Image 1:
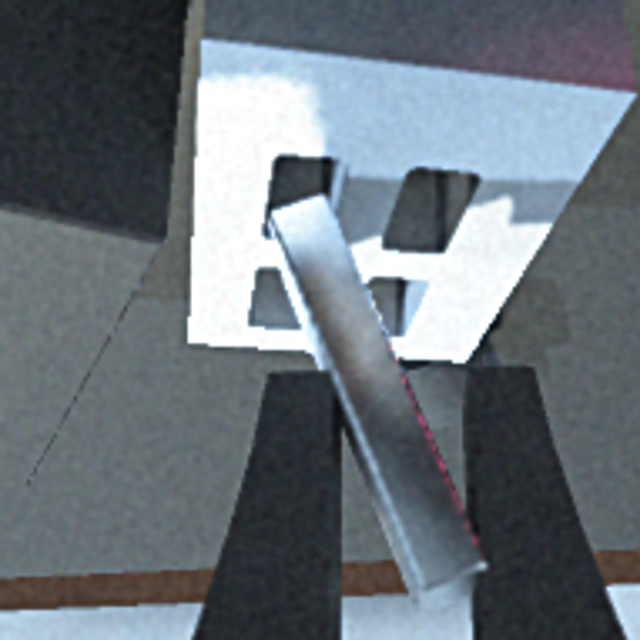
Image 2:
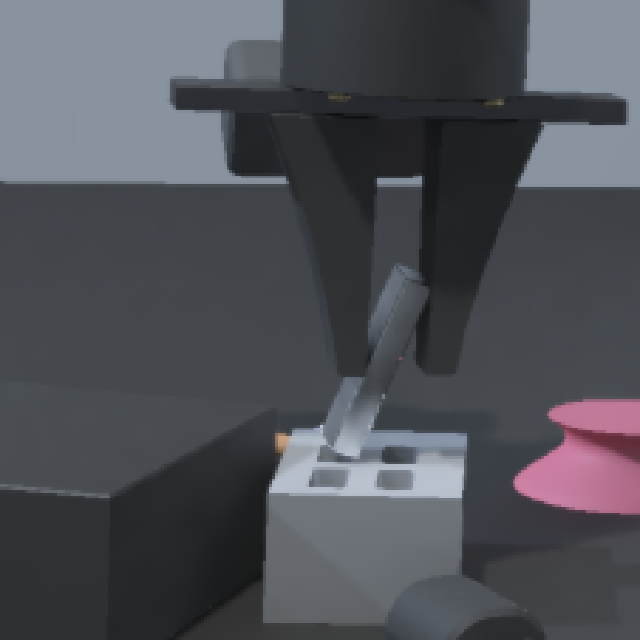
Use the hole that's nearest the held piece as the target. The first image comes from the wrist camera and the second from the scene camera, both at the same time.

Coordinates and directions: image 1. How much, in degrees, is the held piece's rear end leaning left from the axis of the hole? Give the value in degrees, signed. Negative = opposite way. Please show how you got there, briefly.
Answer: Tip at (303, 238)
30 mm back along its center line: (401, 472)
If it were straight, that would be at (297, 488)
The difference has a component of 103.9 px right
At about 9.71 px/mm, that's 103.9 / 9.71 = 10.7 mm
Its rear end leans asin(10.7 / 30) = 21° that way, so its tip points left
Answer: -21
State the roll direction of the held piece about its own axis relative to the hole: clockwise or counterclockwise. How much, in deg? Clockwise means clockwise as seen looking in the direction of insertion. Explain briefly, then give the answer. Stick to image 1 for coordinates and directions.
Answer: Across its tip, its midline runs from (274, 248) to (331, 228)
Matched to the hole, that would run from (274, 244) to (330, 232)
So it's rolled about 12° counterclockwise
Answer: Counterclockwise, 12°
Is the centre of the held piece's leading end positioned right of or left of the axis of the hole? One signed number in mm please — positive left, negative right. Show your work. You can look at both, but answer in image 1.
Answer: Tip at (303, 238), hole at (303, 202)
Gap along the axis ≈ 2.7 mm
Pushed straight in, it lands at (303, 218)
Its miss has a component of 0.7 px right
Scale that way ≈ 8.78 px/mm
Offset = 0.7 / 8.78 = 0.1 mm
Answer: -0.1
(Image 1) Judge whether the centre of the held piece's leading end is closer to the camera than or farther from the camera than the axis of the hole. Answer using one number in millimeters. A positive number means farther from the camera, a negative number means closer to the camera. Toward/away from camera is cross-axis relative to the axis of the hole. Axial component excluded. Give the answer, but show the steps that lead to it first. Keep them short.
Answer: Image 1: tip at (303, 238), hole at (303, 202)
Image 2: tip at (338, 445), hole at (337, 453)
Let g be the gap along the axis, d the offset away from image 1's camera, and s the offset to the right in image 1
s ≈ 0.1 mm
In image 1 it looks 4.1 mm out along the axis: 0.83 g + 0.56 d = 4.1
In image 2 it looks 1.9 mm out along the axis: 0.97 g - 0.23 d + 0.01 s = 1.9
Solving: g = 2.7 mm, d = 3.3 mm
Answer: 3.3
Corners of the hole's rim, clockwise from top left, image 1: (273, 151), (353, 159), (329, 246), (259, 240)
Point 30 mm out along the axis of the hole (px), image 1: (297, 452)
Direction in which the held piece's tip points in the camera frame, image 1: [-0.37, -0.85, 0.36]
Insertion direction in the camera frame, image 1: [-0.02, -0.90, 0.43]
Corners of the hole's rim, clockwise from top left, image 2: (321, 444), (358, 445), (353, 462), (315, 461)
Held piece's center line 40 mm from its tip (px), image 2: (408, 288)
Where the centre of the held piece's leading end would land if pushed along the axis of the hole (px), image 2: (338, 456)
